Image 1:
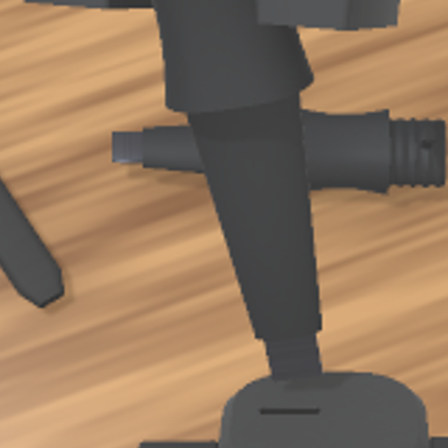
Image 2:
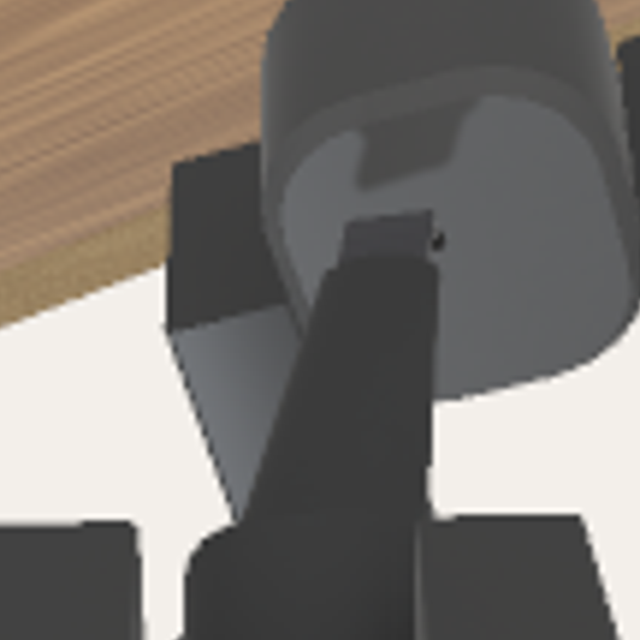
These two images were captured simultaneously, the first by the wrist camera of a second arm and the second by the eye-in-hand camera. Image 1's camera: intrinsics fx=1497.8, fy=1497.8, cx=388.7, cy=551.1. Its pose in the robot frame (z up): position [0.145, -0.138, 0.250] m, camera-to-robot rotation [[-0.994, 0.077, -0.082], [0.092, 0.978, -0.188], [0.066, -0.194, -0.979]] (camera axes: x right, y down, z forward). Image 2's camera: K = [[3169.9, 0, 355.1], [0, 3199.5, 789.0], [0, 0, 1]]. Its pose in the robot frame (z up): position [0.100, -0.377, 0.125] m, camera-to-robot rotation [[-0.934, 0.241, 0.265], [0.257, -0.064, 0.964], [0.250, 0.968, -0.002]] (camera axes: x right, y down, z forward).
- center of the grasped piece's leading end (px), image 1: (297, 376)
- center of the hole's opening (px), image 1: (289, 410)
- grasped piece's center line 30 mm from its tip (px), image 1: (243, 107)
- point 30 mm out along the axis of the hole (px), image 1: (280, 138)
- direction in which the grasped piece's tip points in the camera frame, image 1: [0.15, 0.82, 0.55]
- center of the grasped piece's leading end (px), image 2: (391, 220)
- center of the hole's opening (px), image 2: (393, 250)
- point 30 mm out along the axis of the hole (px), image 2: (407, 580)
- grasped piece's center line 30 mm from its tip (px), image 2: (323, 569)
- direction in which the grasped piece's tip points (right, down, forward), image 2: [0.13, -0.74, 0.66]
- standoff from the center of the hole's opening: 2 mm
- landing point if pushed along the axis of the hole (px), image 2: (390, 199)
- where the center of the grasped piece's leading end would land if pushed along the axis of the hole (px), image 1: (298, 394)

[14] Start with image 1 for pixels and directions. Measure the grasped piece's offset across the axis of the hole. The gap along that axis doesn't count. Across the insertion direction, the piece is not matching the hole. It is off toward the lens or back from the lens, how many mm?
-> Back from the lens, 4 mm.

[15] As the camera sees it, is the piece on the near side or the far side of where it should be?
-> the far side

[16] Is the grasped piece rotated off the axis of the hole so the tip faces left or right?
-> right

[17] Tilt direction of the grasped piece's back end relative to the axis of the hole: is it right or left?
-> left

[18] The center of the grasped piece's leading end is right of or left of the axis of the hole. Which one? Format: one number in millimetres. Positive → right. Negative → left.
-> 1

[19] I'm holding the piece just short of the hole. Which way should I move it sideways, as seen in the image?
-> Left.

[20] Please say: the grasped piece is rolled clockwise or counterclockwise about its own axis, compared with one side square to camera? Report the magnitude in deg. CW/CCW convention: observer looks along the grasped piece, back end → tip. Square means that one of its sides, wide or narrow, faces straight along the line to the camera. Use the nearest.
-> clockwise, 8 degrees

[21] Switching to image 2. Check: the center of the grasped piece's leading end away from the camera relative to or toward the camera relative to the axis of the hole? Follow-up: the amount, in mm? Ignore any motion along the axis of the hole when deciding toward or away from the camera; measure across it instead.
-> toward, 4 mm
